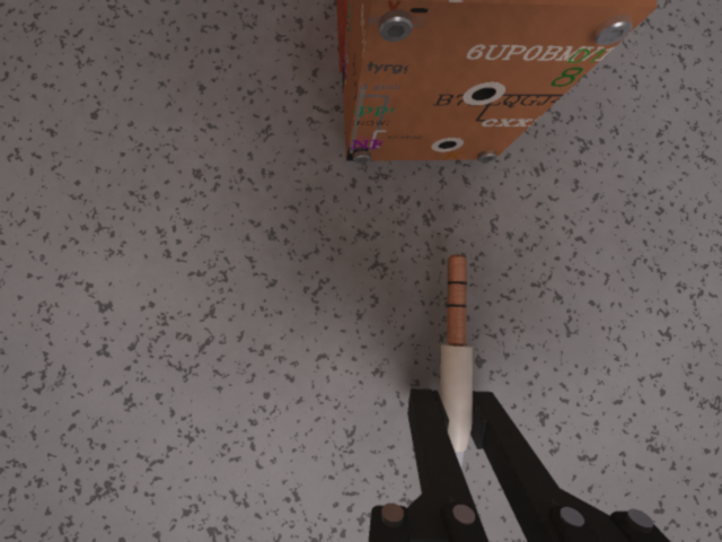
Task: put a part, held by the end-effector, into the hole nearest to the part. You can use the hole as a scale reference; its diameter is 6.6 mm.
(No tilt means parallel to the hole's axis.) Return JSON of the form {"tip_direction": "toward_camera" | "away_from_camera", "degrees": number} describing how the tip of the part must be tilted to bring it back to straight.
{"tip_direction": "toward_camera", "degrees": 2}
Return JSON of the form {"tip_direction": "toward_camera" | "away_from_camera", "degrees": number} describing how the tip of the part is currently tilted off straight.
{"tip_direction": "away_from_camera", "degrees": 2}
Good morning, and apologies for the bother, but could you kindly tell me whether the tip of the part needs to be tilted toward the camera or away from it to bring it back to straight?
Toward
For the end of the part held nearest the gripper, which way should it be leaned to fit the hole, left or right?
right
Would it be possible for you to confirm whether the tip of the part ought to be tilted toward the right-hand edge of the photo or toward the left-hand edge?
It ought to be tilted toward the left-hand edge.
